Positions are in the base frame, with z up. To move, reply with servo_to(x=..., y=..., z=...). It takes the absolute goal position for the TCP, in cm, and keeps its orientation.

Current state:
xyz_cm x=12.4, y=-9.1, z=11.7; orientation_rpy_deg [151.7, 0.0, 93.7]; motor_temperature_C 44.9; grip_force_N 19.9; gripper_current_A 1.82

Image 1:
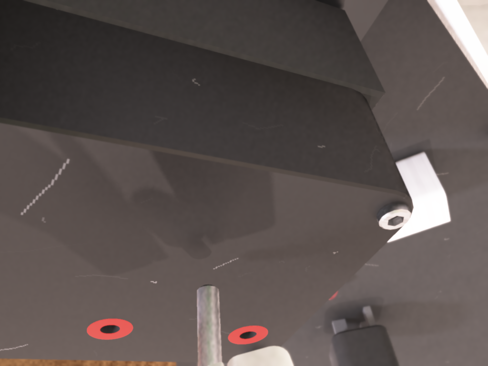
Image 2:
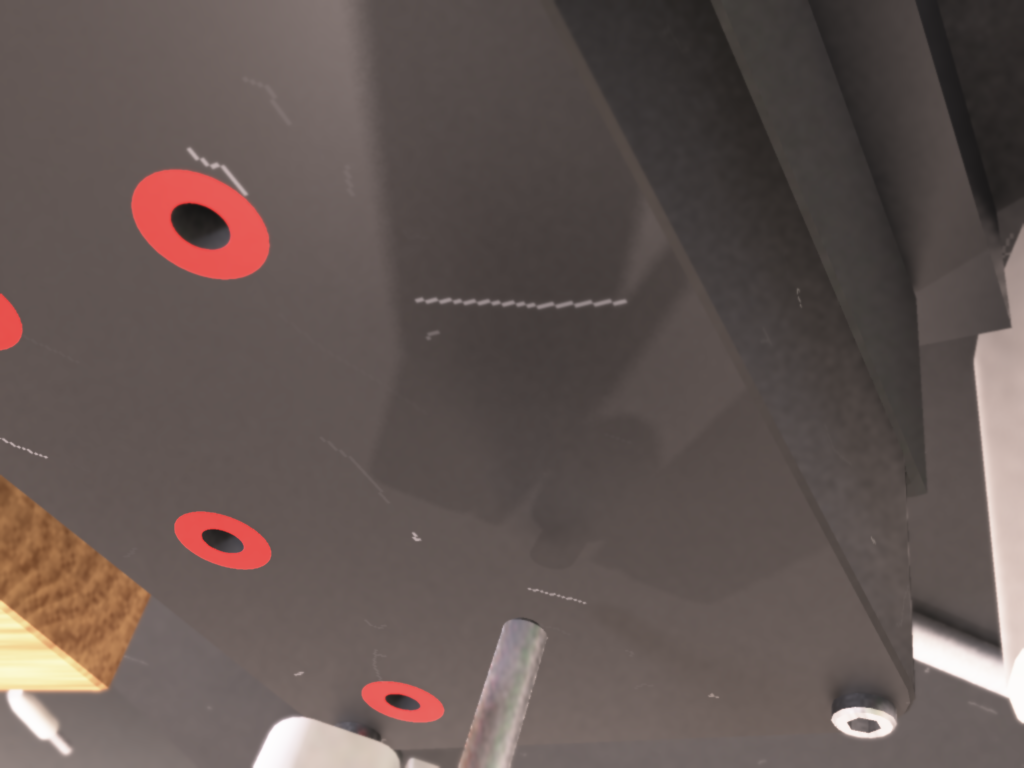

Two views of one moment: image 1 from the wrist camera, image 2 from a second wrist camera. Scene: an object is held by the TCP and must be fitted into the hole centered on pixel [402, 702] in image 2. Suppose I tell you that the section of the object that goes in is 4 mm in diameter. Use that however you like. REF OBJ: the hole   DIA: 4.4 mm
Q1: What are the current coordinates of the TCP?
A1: x=12.4, y=-9.1, z=11.7
